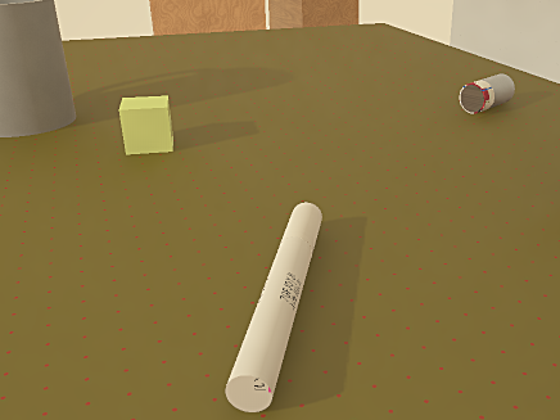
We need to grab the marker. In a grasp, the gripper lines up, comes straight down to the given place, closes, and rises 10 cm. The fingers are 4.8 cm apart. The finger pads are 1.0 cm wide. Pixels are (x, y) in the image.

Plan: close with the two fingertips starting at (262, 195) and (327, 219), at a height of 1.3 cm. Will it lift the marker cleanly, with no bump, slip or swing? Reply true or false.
false
